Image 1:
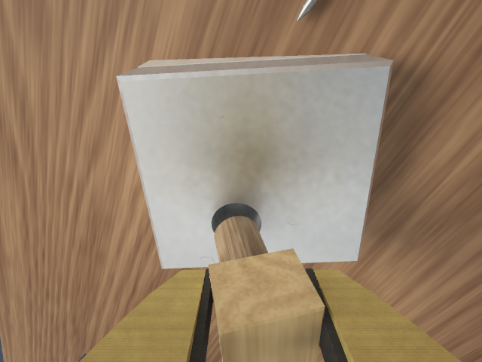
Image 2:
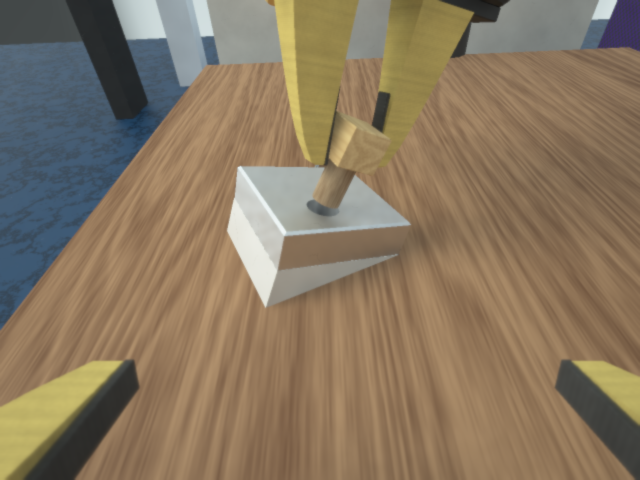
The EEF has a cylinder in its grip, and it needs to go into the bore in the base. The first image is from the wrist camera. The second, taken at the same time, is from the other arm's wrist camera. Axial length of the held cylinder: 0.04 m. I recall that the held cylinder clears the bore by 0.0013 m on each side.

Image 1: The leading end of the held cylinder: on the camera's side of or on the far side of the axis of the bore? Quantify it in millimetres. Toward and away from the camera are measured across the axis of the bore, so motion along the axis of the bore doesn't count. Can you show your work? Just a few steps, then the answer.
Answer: Image 1: tip at (236, 234), bore at (236, 224)
Image 2: tip at (325, 200), bore at (323, 207)
Let g be the gap along the axis, d the offset away from image 1's camera, and s the offset to the right in image 1
s ≈ 0.0 mm
In image 1 it looks 3.2 mm out along the axis: 0.59 g + 0.81 d = 3.2
In image 2 it looks 3.6 mm out along the axis: 0.89 g - 0.39 d + 0.22 s = 3.6
Solving: g = 4.4 mm, d = 0.8 mm
Answer: 0.8 mm to the far side
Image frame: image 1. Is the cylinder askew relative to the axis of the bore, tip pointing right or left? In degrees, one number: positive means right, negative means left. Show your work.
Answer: Tip at (236, 234)
30 mm back along its center line: (261, 312)
If it were straight, that would be at (234, 314)
The difference has a component of 26.9 px right
At about 4.23 px/mm, that's 26.9 / 4.23 = 6.4 mm
Its back end leans asin(6.4 / 30) = 12° that way, so its tip points left
Answer: -12
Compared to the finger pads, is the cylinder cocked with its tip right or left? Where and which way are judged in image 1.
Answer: Left
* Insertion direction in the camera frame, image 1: [0.00, -0.46, 0.89]
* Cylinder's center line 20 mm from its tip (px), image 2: (343, 164)
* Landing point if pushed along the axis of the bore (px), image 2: (323, 208)
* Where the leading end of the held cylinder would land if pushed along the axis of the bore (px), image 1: (236, 226)
